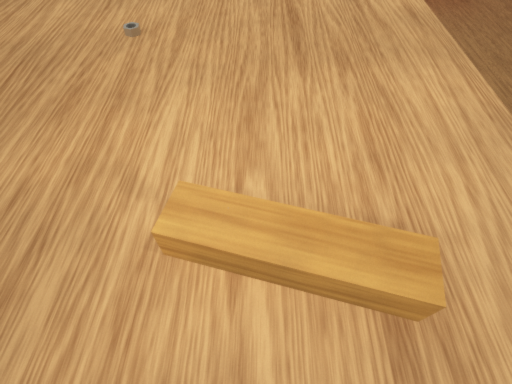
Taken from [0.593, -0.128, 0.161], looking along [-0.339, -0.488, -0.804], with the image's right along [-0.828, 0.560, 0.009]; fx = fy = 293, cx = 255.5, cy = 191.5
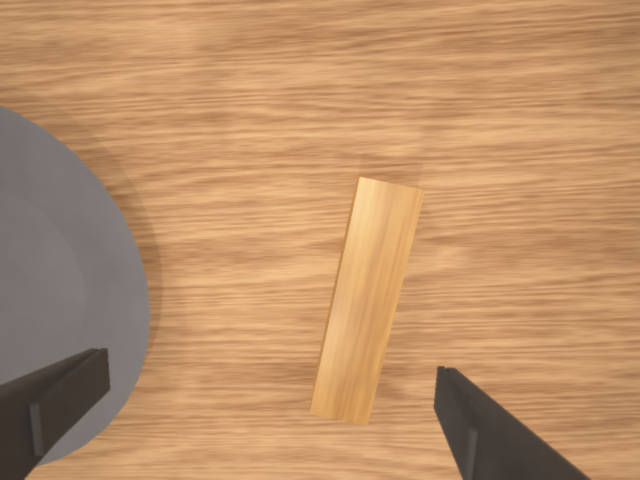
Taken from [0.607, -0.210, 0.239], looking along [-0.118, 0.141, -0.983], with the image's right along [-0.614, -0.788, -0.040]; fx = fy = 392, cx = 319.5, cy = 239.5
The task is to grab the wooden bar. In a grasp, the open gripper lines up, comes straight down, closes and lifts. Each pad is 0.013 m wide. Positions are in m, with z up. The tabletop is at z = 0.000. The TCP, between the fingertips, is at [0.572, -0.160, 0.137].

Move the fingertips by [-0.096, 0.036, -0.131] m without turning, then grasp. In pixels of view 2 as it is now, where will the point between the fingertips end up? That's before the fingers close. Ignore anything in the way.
[353, 411]

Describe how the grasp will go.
A finger catches its edge, and pushes it aside.
